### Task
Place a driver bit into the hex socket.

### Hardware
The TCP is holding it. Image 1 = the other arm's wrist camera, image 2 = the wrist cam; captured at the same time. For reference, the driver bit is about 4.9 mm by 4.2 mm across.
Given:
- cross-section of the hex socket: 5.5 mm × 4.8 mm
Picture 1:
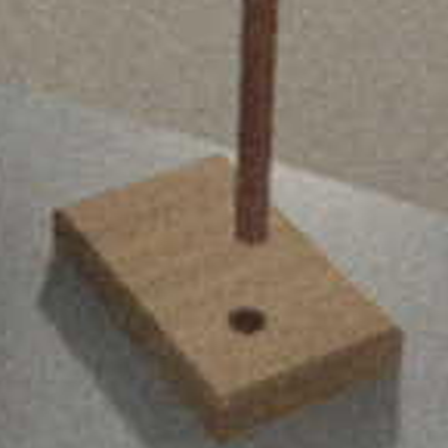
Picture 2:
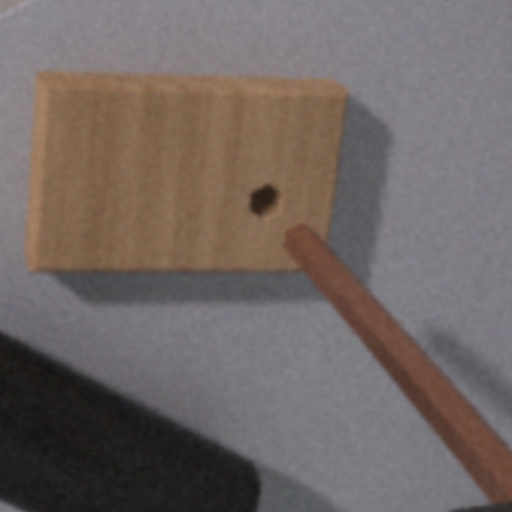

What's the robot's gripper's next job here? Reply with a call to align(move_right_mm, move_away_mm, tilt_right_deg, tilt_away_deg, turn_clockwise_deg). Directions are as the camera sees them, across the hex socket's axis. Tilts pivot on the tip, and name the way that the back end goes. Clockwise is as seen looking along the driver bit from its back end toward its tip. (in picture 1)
align(-0.1, 0.0, 0, 0, 0)
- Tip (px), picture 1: (251, 236)
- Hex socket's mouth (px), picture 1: (247, 320)
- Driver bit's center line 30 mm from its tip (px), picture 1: (258, 43)
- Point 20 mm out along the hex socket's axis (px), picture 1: (251, 203)
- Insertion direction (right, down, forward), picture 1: [0.06, 0.81, 0.58]
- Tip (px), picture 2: (298, 238)
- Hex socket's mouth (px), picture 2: (266, 202)
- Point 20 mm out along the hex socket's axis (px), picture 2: (310, 253)
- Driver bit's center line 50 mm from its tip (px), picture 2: (454, 418)
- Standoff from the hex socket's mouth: 1.46 cm
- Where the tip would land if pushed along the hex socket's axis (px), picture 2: (266, 202)
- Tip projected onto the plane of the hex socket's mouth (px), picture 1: (247, 320)
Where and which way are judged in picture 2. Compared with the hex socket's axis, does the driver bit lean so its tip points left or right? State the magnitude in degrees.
0°
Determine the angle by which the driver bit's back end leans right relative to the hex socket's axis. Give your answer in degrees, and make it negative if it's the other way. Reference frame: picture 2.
0
